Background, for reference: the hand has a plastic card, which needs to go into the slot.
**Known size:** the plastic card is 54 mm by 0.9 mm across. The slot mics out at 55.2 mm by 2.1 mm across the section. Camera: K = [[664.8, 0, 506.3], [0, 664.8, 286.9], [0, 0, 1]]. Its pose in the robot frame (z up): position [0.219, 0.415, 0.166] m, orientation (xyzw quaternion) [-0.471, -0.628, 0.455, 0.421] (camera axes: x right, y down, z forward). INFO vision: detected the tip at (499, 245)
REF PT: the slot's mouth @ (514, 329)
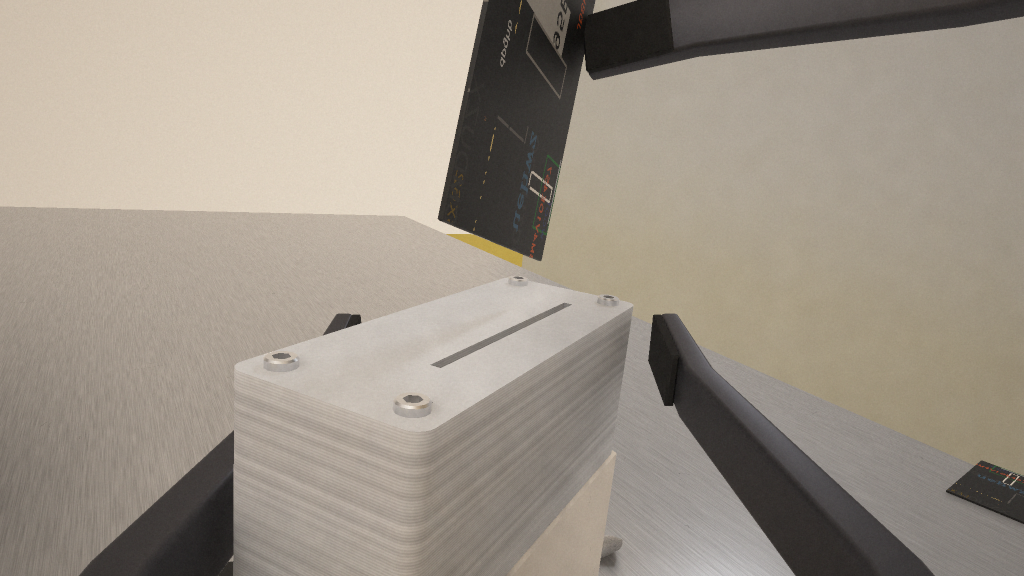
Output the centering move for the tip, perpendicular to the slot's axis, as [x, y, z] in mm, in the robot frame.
[-0.9, 4.3, 0.0]
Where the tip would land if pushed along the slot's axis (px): (491, 327)
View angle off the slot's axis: 73°

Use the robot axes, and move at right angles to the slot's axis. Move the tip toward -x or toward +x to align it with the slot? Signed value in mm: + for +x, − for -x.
-0.9
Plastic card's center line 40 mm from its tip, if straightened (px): (521, 21)
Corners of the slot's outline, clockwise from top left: (430, 364), (563, 302), (571, 304), (441, 367)
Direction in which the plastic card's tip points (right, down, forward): [-0.20, 0.98, -0.01]

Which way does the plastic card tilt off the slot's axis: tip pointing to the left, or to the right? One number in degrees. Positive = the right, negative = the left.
-6
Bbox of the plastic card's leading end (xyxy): [441, 221, 539, 260]

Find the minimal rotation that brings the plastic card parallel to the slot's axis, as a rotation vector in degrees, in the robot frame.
[3, 15, 0]
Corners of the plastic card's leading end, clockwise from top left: (441, 221), (446, 222), (539, 260), (535, 260)

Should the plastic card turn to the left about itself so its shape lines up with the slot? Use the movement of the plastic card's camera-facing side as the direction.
Yes

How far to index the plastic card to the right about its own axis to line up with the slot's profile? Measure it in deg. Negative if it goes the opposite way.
-6

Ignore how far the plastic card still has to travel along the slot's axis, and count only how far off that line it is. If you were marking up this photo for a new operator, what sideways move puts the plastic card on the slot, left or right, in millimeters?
Right, 4.4 mm

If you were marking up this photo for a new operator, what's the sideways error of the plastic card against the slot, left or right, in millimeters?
Left, 4.4 mm

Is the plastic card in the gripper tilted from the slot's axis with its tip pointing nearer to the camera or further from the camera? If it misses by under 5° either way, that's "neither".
Nearer

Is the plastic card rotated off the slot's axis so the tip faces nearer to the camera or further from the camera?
Nearer

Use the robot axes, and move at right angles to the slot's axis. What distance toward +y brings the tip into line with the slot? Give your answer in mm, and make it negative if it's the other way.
4.3
